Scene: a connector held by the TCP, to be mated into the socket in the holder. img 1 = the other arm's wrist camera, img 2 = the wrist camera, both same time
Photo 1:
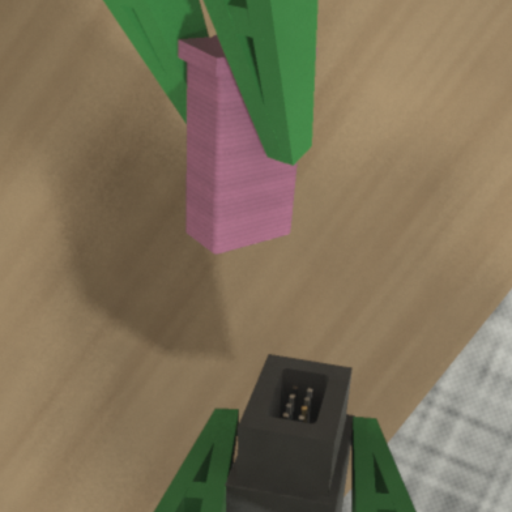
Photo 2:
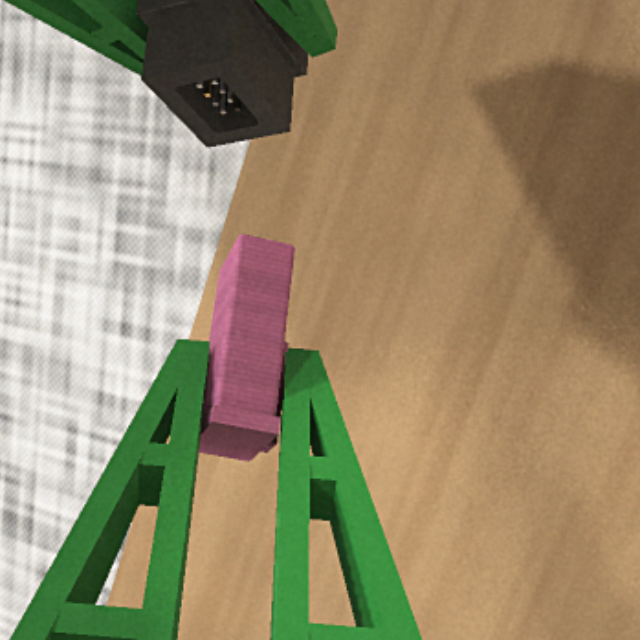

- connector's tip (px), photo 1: (238, 233)
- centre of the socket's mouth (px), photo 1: (298, 394)
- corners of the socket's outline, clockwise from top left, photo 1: (283, 367), (329, 375), (316, 424), (265, 415)
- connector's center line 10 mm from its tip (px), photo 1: (242, 164)
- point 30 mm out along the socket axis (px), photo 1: (313, 220)
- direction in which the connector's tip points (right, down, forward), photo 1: [-0.10, 0.81, 0.58]
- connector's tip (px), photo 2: (256, 258)
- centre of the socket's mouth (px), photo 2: (218, 106)
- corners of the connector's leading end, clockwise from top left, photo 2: (239, 232), (296, 244), (271, 282), (218, 271)
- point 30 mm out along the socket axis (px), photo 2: (198, 291)
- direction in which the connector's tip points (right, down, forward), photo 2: [0.12, -0.89, 0.44]
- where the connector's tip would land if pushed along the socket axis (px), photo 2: (270, 84)
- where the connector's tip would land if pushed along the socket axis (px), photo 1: (234, 393)
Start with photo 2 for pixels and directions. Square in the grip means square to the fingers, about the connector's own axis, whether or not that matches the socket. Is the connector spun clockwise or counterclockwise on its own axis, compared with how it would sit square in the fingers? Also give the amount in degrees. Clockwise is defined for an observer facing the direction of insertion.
12.1° clockwise
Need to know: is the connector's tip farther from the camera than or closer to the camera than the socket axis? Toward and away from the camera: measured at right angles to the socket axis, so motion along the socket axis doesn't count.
closer
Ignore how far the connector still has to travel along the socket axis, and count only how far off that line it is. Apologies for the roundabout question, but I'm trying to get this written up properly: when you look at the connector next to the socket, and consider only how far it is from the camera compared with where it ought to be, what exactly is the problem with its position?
It's too close to the camera
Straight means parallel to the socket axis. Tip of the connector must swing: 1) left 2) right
1
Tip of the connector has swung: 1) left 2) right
2
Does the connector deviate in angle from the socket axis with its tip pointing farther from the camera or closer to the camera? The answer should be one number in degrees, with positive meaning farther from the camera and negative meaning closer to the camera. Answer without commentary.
+0.7
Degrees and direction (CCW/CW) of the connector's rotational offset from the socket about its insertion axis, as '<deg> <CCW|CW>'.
39.9 CW
